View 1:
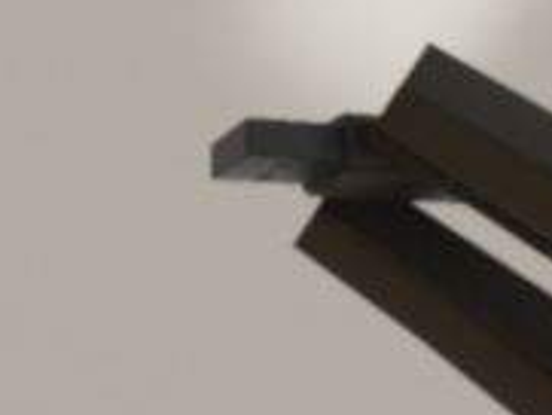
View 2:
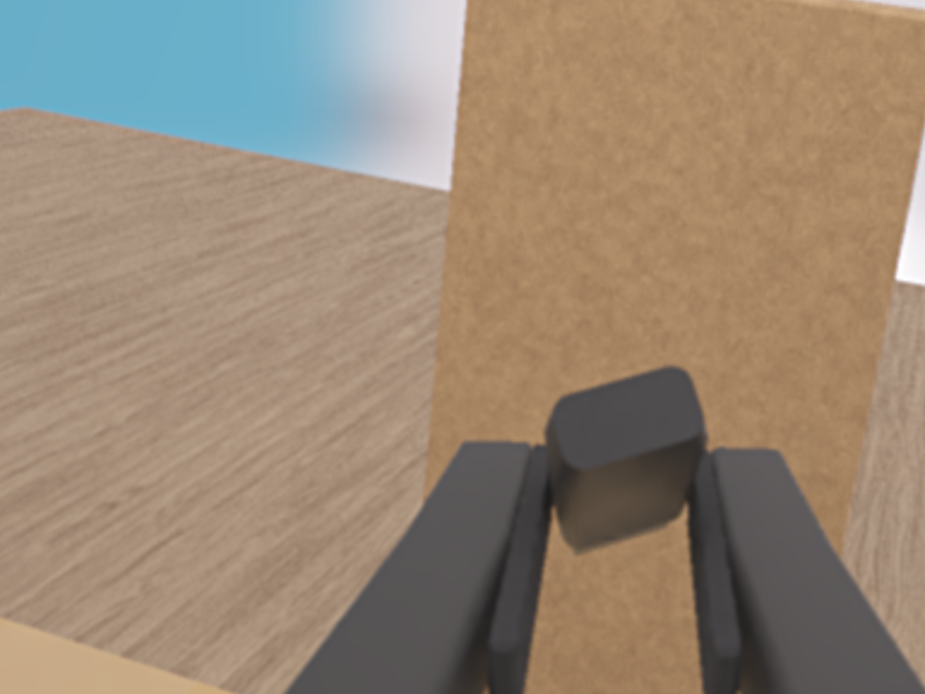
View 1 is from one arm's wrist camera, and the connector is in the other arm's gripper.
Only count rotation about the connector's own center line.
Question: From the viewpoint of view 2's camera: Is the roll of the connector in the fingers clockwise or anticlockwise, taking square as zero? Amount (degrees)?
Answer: anticlockwise, 19 degrees
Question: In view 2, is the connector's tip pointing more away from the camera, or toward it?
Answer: away
